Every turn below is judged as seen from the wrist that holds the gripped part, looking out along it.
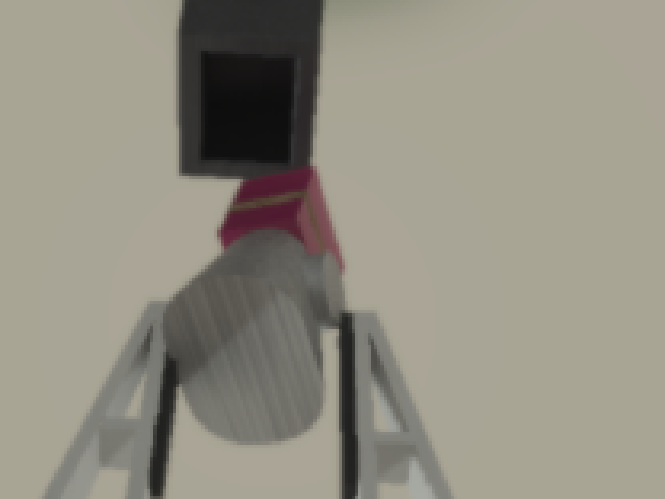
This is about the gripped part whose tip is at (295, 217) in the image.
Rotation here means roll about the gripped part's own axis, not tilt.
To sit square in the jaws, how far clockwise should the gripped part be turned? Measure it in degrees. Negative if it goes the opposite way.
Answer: +19.5
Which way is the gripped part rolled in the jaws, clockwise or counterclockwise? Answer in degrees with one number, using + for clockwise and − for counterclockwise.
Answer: -19.5
